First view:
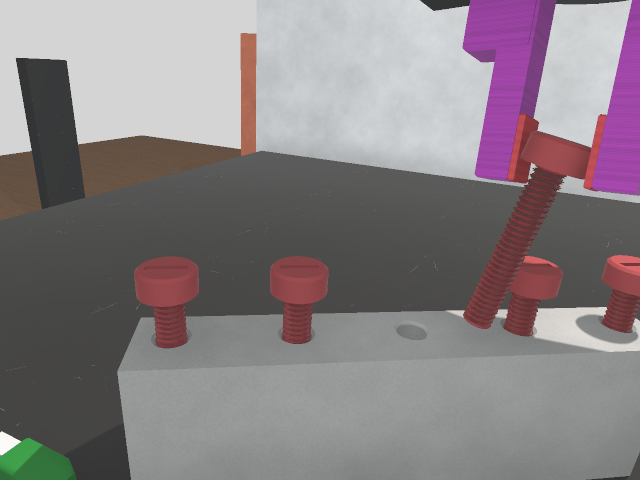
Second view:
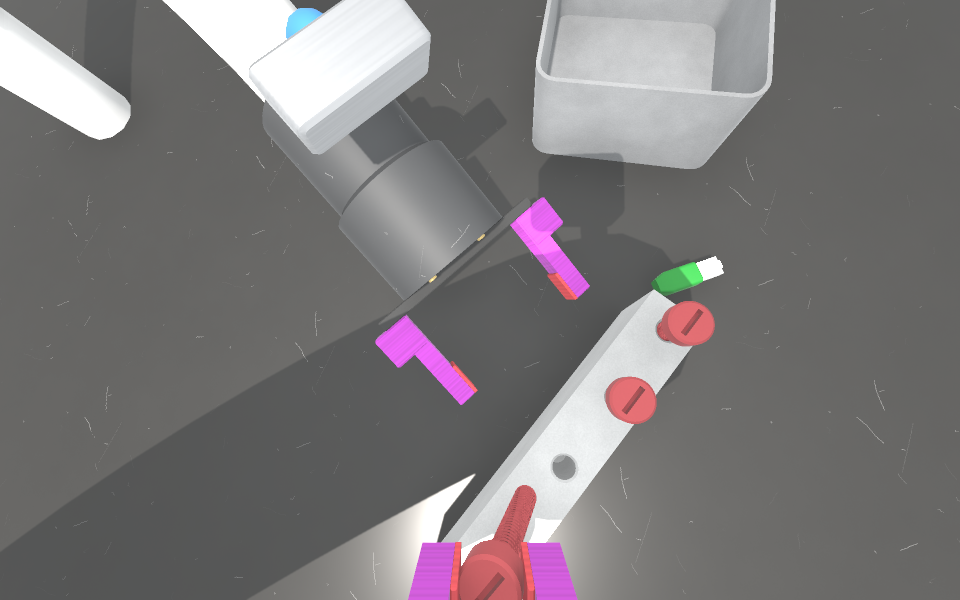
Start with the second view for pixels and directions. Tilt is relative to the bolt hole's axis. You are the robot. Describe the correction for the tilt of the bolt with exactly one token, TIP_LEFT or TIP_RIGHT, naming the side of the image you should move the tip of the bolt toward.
TIP_LEFT

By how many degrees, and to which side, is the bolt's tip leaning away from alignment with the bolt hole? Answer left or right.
11 degrees, right

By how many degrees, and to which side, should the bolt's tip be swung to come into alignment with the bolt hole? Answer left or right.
11 degrees, left

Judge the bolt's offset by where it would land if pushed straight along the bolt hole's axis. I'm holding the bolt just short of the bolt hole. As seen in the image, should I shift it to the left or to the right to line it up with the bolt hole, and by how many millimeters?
To the right, 18 mm

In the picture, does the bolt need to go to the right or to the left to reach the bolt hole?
It needs to go to the right.

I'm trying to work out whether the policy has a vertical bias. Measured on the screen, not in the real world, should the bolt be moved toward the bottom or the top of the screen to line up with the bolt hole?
Top

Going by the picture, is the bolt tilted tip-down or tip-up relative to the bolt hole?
tip-up
